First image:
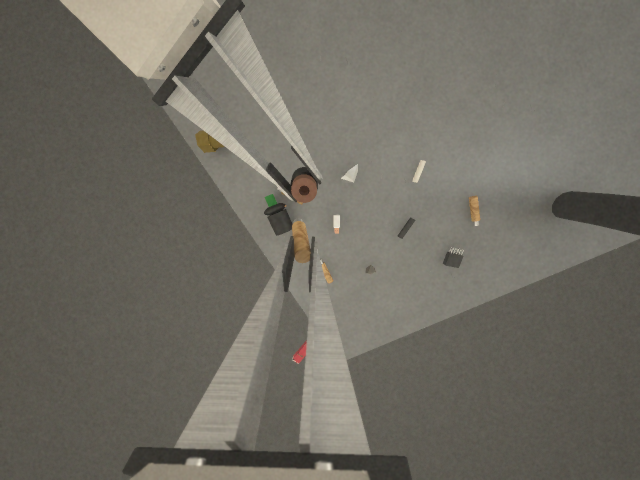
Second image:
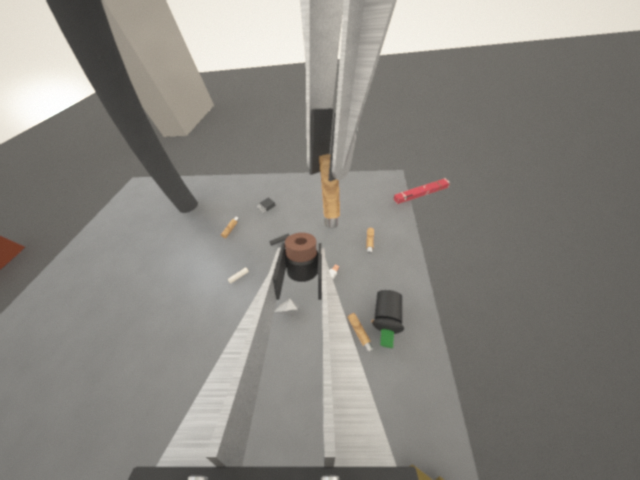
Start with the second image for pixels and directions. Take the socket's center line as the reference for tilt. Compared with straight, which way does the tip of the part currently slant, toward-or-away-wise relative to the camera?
Toward the camera
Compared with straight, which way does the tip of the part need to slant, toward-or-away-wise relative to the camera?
Away from the camera
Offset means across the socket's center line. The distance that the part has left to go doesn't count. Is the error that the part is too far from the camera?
Yes
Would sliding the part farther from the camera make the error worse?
Yes
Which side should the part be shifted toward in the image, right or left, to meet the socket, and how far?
Left, 25.1 mm
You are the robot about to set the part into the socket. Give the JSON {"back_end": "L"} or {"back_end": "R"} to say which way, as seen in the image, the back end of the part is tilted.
{"back_end": "L"}
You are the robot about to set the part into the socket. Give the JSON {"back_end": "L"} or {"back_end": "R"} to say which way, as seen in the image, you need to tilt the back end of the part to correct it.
{"back_end": "R"}
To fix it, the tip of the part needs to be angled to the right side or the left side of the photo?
It needs to be angled to the left side.
